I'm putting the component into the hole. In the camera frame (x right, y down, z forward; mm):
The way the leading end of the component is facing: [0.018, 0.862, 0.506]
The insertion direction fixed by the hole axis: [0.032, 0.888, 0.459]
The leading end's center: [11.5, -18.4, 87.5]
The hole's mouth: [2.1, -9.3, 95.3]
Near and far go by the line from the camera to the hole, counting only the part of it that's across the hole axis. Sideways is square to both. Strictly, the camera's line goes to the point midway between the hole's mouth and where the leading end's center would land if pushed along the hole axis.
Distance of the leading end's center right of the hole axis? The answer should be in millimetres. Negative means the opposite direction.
9.9

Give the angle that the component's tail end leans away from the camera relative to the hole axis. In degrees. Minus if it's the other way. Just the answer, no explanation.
-3

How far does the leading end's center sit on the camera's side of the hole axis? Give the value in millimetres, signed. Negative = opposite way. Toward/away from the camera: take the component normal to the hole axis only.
2.1

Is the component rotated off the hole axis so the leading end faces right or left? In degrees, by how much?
1° left
